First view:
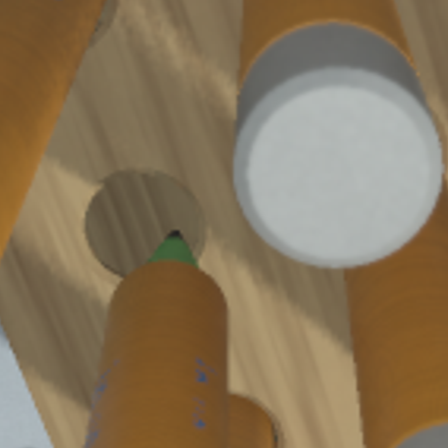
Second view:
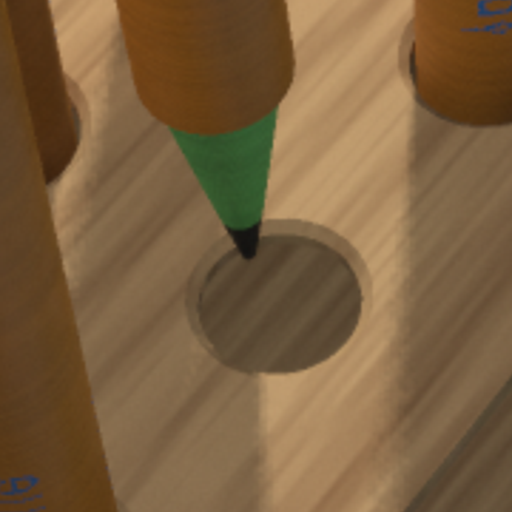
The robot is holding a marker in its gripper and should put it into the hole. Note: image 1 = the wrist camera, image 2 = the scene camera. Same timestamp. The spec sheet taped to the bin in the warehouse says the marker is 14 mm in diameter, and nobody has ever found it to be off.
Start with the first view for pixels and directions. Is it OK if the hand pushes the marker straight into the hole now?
Not yet. Move the marker 4.6 mm left and 0.9 mm to the far side. Then guide it straight in.
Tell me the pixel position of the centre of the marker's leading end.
[175, 234]
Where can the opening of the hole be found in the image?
[140, 230]
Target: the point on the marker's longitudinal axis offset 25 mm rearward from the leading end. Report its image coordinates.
[169, 303]
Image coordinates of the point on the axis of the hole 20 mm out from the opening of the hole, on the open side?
[129, 287]
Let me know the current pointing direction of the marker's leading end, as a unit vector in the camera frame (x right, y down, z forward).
[-0.05, -0.34, 0.94]
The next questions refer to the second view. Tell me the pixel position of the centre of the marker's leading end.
[248, 253]
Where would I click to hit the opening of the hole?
[279, 296]
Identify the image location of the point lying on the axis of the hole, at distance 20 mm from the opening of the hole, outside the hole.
[265, 177]
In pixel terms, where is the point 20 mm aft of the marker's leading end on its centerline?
[225, 130]
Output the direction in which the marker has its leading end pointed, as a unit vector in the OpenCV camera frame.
[0.05, 0.58, 0.81]
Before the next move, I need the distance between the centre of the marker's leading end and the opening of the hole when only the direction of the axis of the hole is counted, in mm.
1.7
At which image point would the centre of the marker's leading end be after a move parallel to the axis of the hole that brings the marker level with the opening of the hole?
[250, 263]
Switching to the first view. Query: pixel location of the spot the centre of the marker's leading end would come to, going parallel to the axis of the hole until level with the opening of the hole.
[176, 230]
